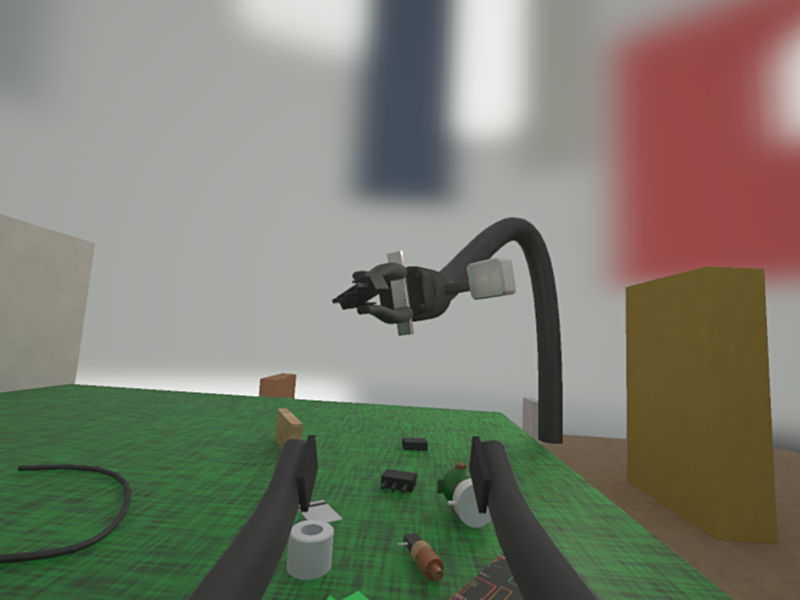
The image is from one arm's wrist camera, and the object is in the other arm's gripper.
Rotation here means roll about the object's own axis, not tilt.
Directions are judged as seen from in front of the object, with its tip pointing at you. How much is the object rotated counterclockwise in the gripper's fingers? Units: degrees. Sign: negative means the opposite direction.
20
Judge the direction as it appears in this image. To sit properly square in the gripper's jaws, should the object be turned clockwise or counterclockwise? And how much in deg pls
clockwise, 20°
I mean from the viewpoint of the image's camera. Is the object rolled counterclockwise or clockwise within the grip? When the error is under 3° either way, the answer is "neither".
counterclockwise
